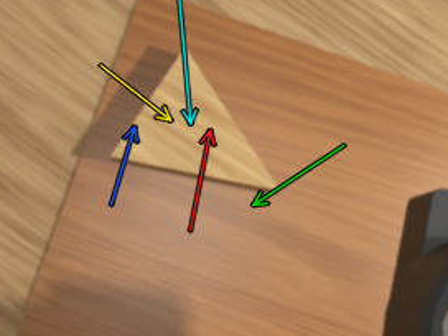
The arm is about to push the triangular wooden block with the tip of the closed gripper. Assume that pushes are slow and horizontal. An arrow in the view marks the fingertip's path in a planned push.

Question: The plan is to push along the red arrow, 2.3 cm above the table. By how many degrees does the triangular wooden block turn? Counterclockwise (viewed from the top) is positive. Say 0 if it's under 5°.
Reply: 21
